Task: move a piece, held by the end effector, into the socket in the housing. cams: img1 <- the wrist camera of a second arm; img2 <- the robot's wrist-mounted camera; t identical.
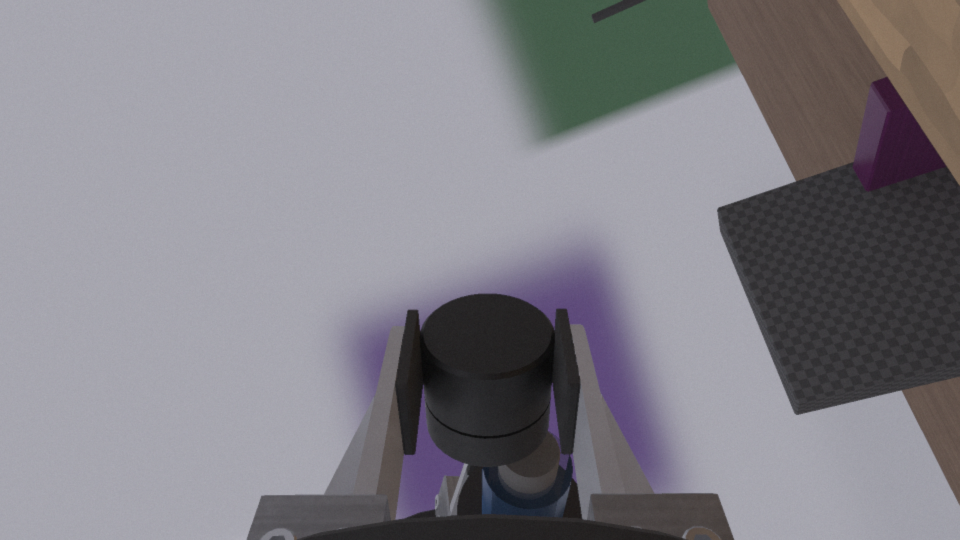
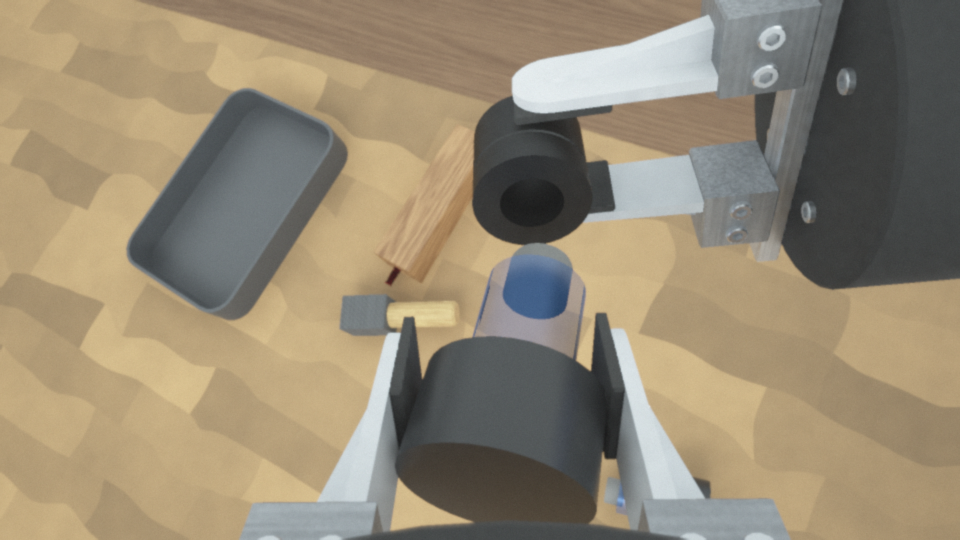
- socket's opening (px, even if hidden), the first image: (487, 417)
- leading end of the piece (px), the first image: (529, 449)
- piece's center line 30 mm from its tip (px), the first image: (522, 507)
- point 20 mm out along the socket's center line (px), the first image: (488, 477)
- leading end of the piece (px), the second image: (542, 264)
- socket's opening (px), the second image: (531, 203)
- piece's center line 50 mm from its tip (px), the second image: (495, 480)
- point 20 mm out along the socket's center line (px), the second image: (536, 270)
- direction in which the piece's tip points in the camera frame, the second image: [0.22, -0.74, 0.64]
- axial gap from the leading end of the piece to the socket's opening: 9.7 mm
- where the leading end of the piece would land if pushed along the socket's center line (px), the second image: (539, 233)
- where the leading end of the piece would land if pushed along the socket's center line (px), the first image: (531, 419)
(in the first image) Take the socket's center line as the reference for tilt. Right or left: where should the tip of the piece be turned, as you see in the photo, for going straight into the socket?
left
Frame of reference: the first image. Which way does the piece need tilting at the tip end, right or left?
Left
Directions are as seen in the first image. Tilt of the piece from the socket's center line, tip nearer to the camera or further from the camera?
nearer
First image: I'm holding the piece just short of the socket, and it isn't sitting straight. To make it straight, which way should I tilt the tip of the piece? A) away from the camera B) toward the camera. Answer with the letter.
A
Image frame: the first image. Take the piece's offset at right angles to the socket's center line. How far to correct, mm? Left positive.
9.3 mm
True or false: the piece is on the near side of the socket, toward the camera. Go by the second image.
False
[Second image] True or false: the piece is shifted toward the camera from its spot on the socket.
False
